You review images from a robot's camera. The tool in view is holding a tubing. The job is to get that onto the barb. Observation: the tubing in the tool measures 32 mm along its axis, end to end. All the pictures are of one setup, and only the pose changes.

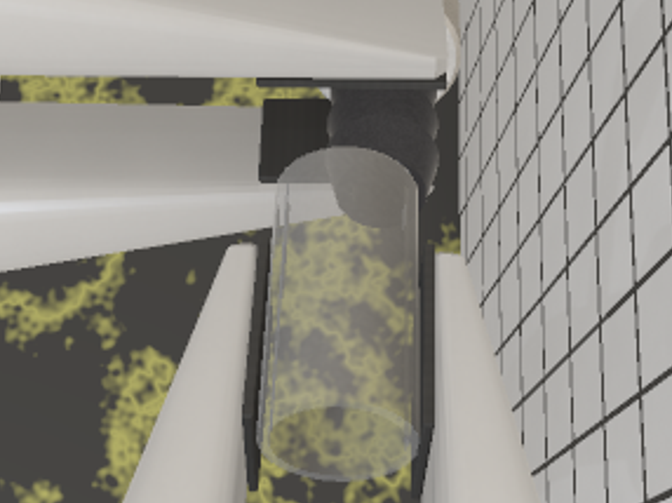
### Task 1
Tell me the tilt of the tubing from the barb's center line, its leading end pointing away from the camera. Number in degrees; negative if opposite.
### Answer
-8

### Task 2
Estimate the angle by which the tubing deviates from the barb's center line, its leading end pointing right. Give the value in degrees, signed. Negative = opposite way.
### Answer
0

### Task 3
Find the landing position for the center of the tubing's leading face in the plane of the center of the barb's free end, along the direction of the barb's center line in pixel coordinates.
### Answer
x=347, y=187

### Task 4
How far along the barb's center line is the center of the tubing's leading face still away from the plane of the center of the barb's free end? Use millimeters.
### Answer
1.2 mm

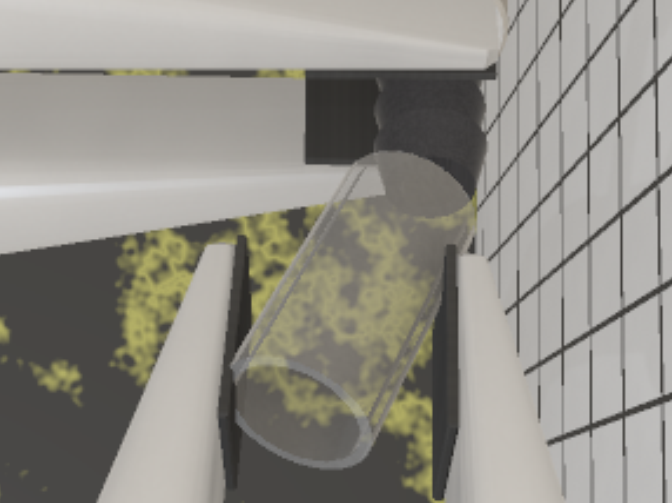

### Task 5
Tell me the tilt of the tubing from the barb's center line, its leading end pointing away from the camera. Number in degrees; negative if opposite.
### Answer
8

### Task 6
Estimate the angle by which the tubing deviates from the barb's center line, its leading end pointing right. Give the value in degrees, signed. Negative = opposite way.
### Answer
19

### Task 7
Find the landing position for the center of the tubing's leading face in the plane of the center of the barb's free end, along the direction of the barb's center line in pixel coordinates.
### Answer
x=408, y=188

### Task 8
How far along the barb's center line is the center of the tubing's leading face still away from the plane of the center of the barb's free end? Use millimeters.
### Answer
2.9 mm
